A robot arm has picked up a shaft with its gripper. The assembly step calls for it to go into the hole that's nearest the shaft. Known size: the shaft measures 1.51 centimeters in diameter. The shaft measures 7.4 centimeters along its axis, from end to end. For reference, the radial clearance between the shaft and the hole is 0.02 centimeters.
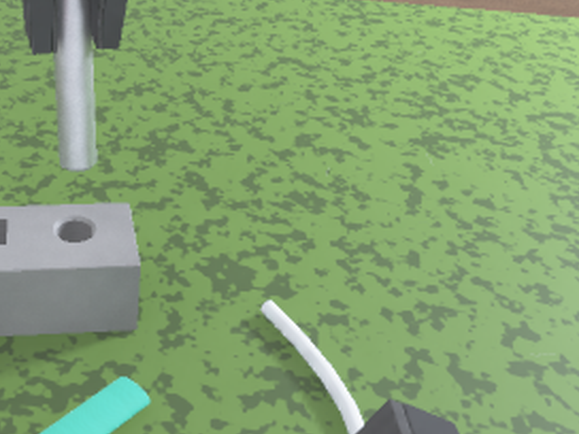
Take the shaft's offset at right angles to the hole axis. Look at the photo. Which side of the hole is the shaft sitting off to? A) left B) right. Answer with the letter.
B
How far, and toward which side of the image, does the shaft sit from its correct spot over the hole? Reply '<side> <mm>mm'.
right 1.4mm
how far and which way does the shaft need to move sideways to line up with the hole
1.4 mm left
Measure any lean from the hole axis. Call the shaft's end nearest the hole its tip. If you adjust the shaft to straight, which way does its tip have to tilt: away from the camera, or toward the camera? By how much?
Away from the camera, 10.6 degrees
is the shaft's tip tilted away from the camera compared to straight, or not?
no
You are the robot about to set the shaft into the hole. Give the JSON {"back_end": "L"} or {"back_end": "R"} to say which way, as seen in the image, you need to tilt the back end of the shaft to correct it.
{"back_end": "R"}
